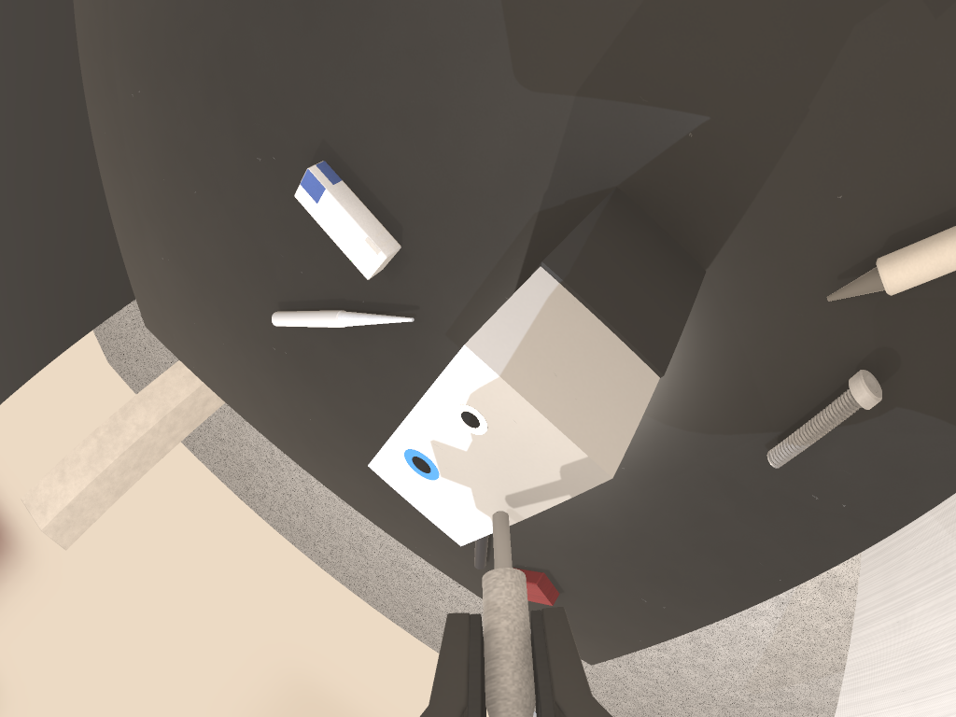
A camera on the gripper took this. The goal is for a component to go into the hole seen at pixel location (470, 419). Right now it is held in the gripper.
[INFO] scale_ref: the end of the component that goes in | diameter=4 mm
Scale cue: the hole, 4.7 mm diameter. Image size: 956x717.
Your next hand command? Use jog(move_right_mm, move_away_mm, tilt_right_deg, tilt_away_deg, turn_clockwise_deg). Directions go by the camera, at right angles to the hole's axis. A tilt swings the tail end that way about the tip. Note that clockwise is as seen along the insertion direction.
jog(-18.1, -22.2, -28, 18, 0)
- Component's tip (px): (500, 514)
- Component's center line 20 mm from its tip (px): (504, 586)
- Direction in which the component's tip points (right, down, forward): [-0.02, -0.61, 0.80]
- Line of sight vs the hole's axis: 56°
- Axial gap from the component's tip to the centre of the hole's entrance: 3 mm
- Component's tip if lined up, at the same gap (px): (464, 427)
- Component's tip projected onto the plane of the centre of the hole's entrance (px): (505, 506)
